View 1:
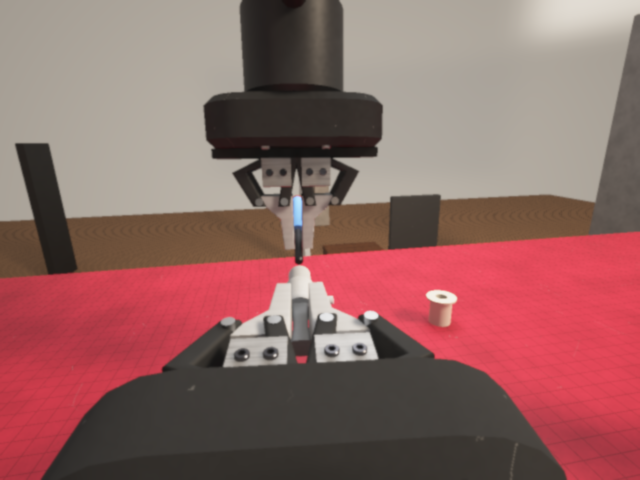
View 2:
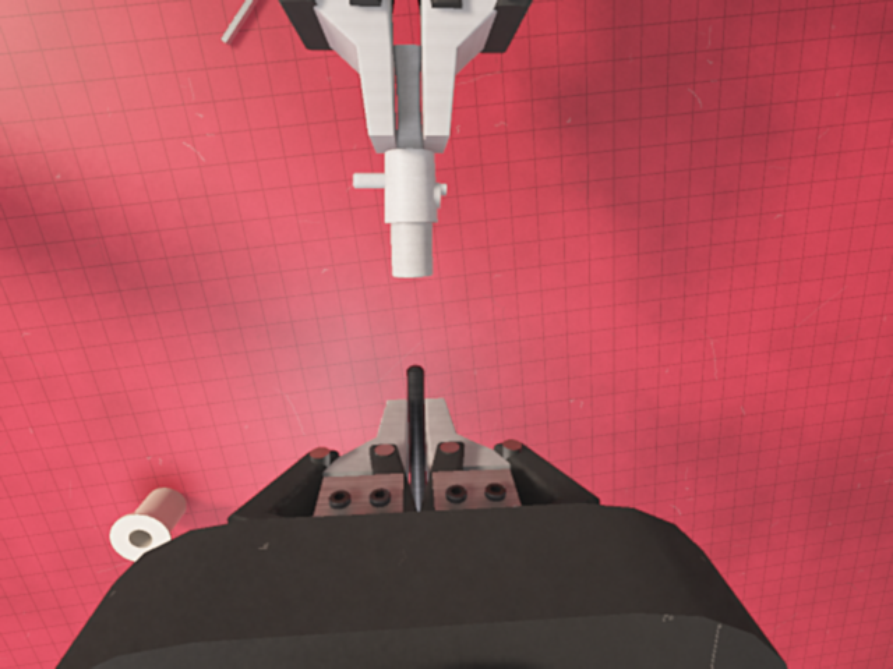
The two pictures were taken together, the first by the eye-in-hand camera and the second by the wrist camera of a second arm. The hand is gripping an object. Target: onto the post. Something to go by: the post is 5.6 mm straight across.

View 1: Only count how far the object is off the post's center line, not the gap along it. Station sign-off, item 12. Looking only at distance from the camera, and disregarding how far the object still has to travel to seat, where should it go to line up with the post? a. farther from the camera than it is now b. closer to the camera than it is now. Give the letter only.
a
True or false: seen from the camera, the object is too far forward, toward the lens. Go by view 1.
True
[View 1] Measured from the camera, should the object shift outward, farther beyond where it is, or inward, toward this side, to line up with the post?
Outward
